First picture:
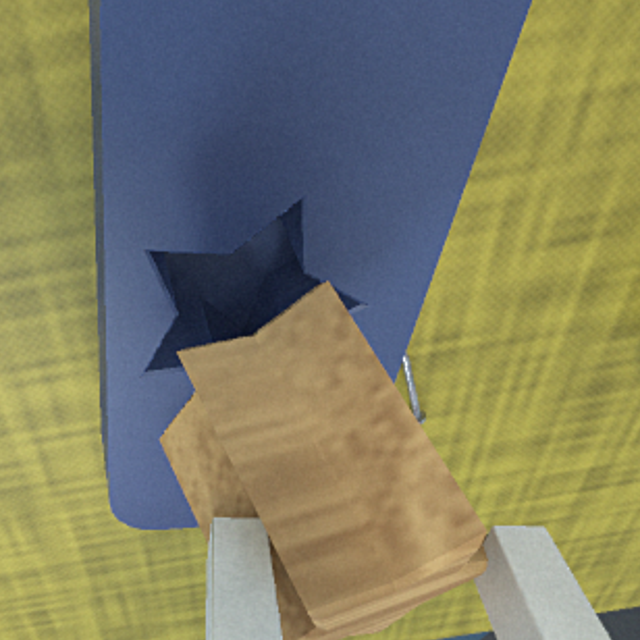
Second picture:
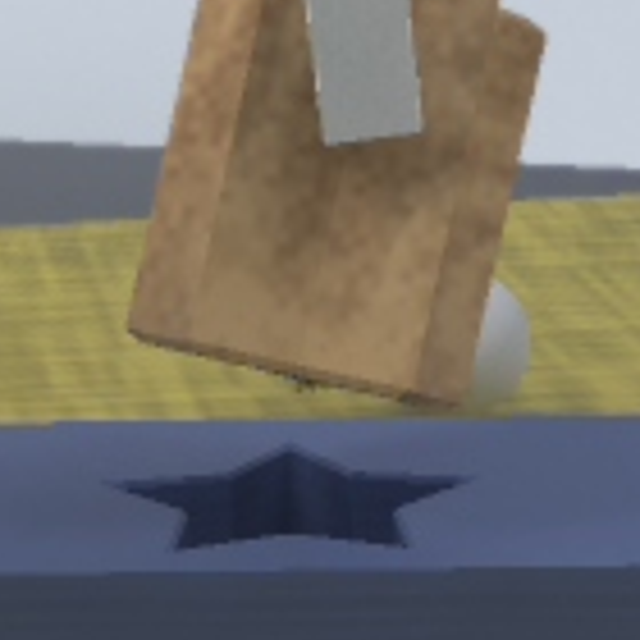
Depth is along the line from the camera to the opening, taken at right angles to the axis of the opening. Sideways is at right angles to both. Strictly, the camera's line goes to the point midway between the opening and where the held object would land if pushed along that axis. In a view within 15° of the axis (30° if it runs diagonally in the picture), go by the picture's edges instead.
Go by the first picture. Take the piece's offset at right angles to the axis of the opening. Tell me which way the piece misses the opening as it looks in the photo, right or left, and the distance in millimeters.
Left, 1 millimeter
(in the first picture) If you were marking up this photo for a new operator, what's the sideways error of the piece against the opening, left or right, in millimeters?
Left, 1 mm
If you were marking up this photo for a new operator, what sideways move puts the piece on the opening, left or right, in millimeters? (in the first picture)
Right, 1 mm
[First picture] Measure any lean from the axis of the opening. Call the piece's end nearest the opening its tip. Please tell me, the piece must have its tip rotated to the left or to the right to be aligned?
To the right.
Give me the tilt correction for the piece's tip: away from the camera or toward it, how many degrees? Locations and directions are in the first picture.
Away from the camera, 19°
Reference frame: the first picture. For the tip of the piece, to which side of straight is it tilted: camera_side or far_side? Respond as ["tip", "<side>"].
["tip", "camera_side"]
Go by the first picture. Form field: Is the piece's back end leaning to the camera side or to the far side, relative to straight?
The back end leans 19° to the far side.
